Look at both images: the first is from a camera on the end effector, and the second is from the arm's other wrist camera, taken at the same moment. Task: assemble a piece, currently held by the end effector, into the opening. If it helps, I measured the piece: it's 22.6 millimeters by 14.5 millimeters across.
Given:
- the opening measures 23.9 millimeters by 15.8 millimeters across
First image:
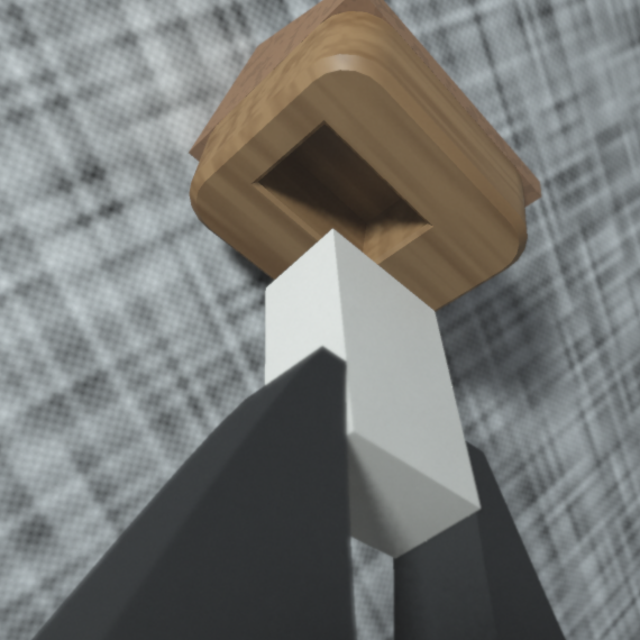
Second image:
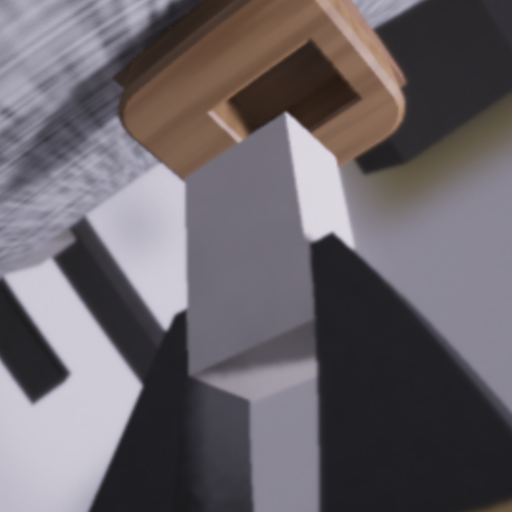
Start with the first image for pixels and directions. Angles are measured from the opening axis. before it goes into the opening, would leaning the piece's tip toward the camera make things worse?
no
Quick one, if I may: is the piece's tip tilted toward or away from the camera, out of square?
Away
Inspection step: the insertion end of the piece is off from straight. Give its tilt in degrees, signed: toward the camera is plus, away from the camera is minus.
-5°
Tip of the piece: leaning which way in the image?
Left
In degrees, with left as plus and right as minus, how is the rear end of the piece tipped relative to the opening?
-9°
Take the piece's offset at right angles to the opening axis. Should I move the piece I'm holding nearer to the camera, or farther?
I should move it nearer.
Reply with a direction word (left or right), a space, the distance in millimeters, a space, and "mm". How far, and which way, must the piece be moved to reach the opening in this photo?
left 3.7 mm
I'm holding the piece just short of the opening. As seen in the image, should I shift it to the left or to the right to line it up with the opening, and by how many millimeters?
To the left, 3.7 mm
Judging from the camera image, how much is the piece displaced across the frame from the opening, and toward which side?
3.7 mm toward the right
